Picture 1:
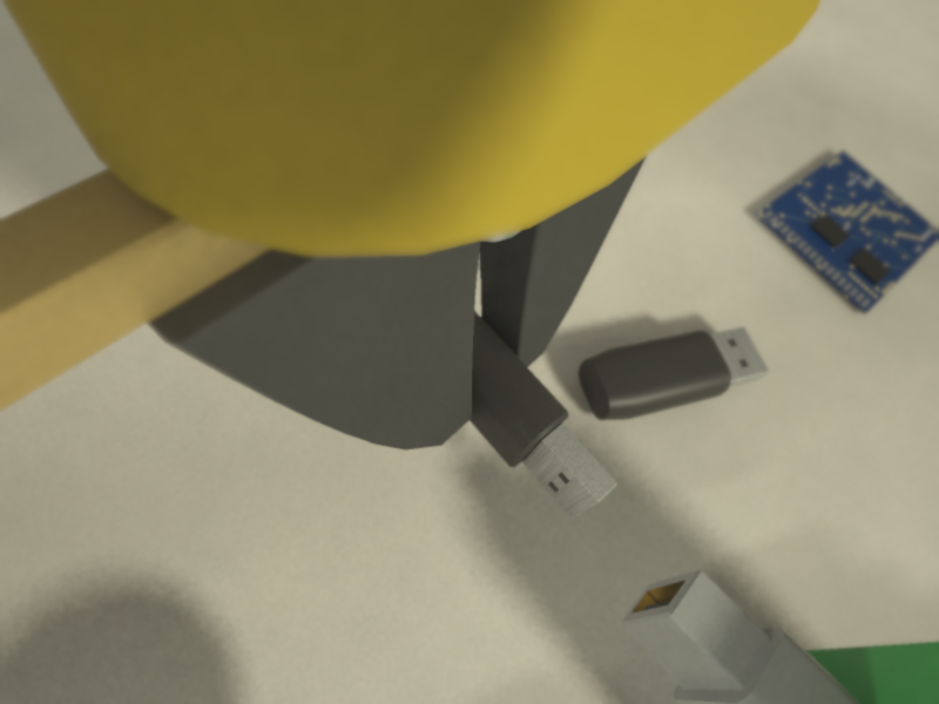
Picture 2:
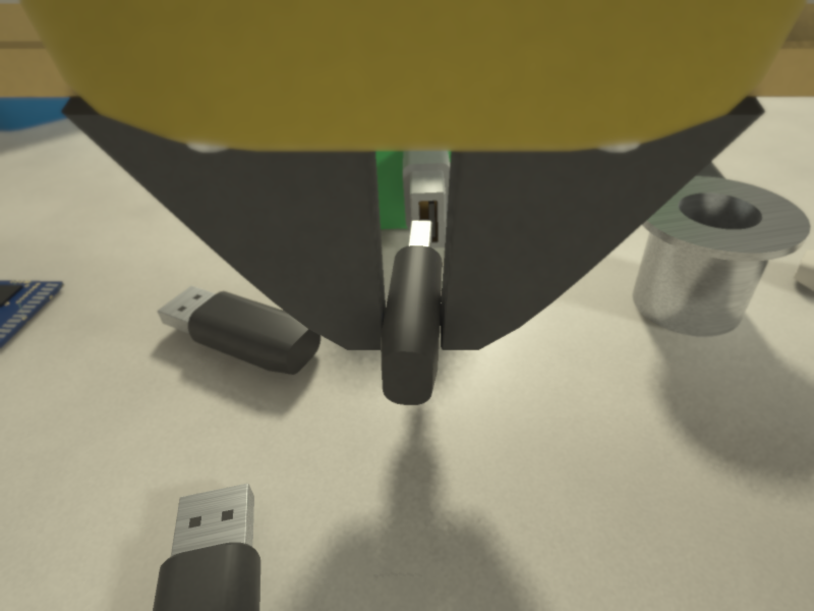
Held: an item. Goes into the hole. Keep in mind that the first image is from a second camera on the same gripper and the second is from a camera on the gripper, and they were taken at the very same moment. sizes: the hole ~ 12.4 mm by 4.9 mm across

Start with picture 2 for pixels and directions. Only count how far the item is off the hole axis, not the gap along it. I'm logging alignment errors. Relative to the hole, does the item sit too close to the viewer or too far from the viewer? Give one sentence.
It sits too close to the viewer.
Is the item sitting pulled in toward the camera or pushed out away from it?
Pulled in toward the camera, 3.9 mm.
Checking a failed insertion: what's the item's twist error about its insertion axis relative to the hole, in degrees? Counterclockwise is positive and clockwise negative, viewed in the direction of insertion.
-3°
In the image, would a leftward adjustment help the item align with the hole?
No
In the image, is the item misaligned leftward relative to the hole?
Yes
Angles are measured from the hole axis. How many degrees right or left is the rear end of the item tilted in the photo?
4° left.
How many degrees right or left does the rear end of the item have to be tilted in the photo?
4° right.
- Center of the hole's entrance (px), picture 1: (657, 597)
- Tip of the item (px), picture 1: (594, 502)
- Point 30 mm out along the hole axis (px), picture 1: (514, 454)
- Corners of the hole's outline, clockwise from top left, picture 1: (647, 590), (686, 579), (668, 605), (630, 613)
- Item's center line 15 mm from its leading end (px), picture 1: (527, 428)
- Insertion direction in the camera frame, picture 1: [0.70, 0.68, -0.20]
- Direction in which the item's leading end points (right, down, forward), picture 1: [0.65, 0.72, -0.22]
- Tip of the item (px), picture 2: (421, 244)
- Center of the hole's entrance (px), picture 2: (428, 222)
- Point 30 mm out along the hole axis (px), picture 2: (432, 293)
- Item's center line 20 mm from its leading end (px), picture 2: (415, 298)
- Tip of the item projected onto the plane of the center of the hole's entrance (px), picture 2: (420, 209)
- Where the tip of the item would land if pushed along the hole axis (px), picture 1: (677, 583)
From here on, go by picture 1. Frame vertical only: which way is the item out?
Toward the top
